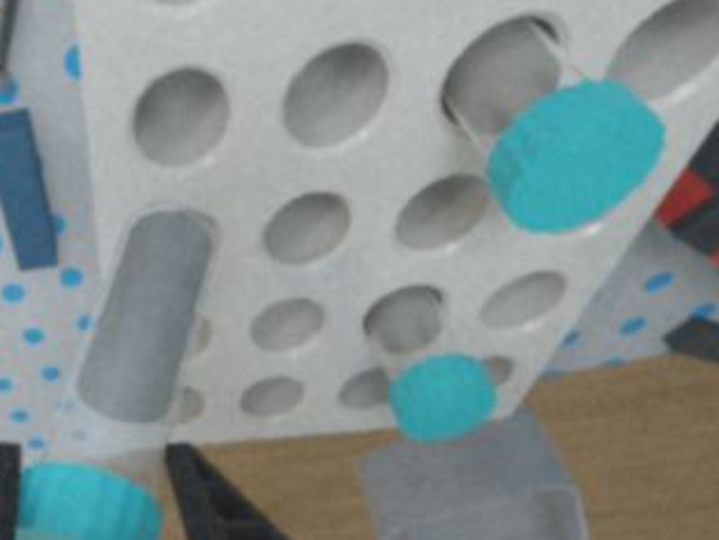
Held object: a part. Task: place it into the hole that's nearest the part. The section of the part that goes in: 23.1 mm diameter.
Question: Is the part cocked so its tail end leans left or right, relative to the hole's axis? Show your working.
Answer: Tip at [171, 239]
50 mm back along its center line: [115, 418]
If it were straight, that would be at [199, 402]
The difference has a component of 87.7 px left
At about 5.14 px/mm, that's 87.7 / 5.14 = 17.1 mm
Its tail end leans asin(17.1 / 50) = 20° that way, so its tip points right
So: left
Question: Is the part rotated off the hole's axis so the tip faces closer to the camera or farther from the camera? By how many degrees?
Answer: 4° closer
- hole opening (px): [181, 124]
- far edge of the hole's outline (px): [189, 168]
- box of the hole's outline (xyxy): [133, 72, 231, 171]
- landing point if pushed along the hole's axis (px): [152, 132]
